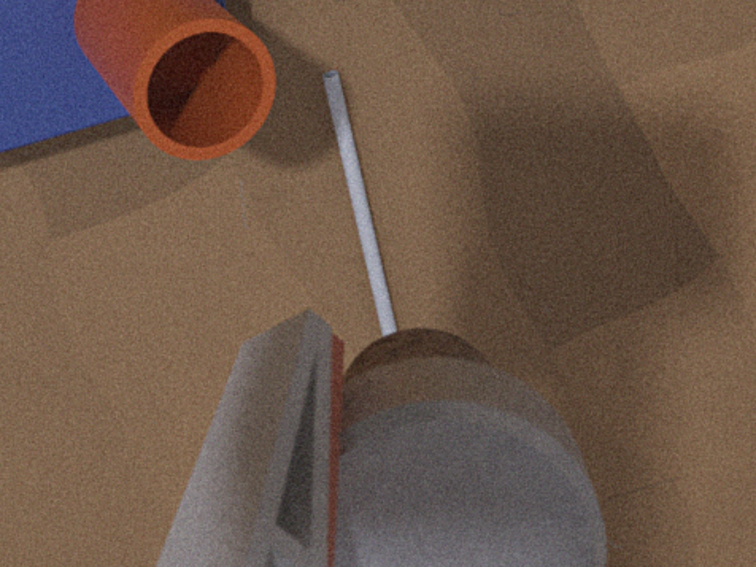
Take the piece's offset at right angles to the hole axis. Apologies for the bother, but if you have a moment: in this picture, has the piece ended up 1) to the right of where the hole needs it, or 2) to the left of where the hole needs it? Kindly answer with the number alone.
2
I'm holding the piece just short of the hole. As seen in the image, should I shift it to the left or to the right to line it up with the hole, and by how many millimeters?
To the right, 6.4 mm
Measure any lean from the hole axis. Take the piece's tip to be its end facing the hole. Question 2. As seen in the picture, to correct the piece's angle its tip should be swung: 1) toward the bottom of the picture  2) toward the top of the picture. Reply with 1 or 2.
2
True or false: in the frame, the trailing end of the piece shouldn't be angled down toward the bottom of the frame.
False
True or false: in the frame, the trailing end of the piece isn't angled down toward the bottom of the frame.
True
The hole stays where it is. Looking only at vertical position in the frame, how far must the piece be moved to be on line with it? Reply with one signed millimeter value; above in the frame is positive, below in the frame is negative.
+0.8 mm
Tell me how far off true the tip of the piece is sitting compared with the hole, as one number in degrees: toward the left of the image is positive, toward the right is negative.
-21°
